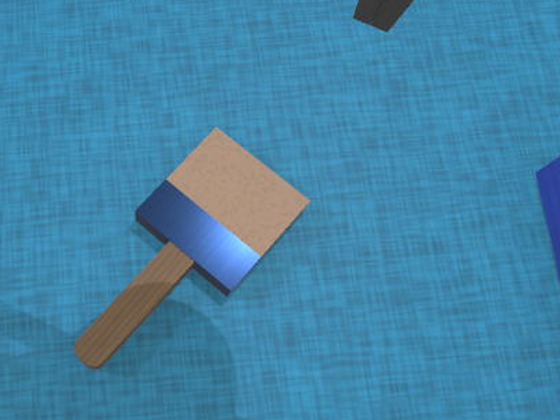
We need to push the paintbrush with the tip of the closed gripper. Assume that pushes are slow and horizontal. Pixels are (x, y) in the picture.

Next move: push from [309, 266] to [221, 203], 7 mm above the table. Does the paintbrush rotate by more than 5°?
Yes
